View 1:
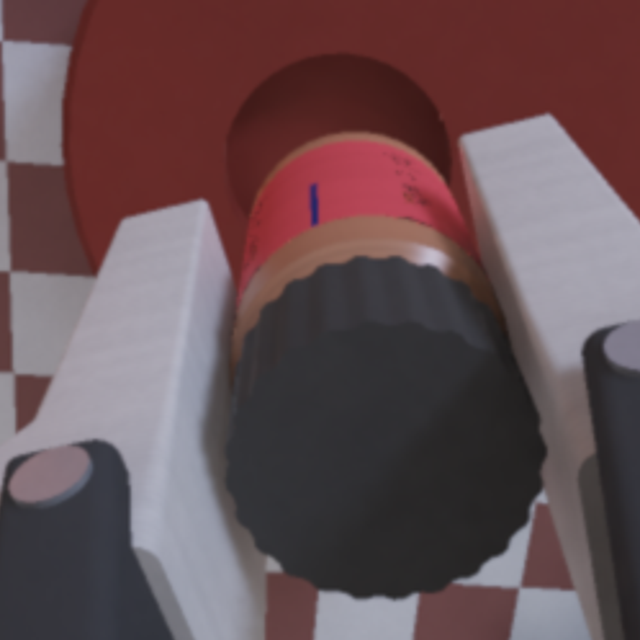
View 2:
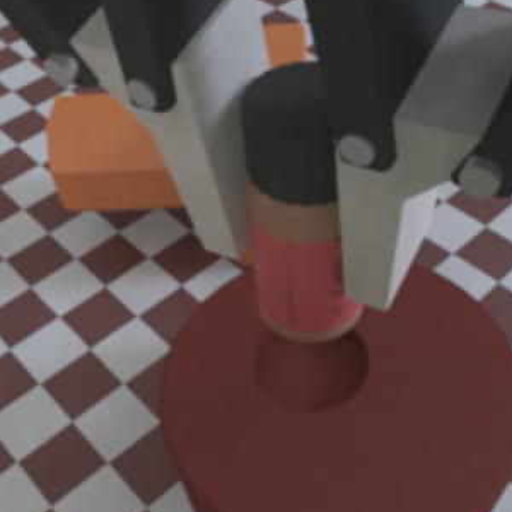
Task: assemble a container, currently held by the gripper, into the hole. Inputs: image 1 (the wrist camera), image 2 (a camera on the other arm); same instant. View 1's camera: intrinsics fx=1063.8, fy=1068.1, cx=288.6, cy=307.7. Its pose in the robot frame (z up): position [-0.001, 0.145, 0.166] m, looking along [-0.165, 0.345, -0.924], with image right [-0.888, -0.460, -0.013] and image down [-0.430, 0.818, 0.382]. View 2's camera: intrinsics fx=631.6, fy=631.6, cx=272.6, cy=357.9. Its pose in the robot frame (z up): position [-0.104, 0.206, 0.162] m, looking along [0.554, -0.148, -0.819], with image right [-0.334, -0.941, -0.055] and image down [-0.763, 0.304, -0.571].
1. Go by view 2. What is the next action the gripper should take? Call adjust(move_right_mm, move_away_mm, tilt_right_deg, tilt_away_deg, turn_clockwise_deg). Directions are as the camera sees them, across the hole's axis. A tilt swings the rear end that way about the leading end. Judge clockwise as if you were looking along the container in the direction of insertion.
adjust(-0.3, 1.1, 0, 0, 0)
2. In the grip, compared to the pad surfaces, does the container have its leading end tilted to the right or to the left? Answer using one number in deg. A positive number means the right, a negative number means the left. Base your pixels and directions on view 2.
-1.4
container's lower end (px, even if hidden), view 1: (352, 229)
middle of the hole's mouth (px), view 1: (337, 169)
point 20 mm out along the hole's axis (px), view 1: (342, 217)
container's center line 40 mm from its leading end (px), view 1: (375, 400)
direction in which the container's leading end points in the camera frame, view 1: [0.01, -0.38, 0.92]
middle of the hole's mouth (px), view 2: (309, 360)
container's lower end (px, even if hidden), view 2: (310, 306)
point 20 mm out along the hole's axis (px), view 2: (309, 308)
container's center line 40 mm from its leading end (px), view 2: (309, 151)
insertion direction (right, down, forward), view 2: [0.06, 0.57, 0.82]
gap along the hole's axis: 22.2 mm
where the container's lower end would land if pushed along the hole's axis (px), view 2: (311, 364)
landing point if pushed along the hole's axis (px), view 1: (344, 174)
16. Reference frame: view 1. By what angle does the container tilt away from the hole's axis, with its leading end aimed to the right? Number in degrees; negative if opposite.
-0.1
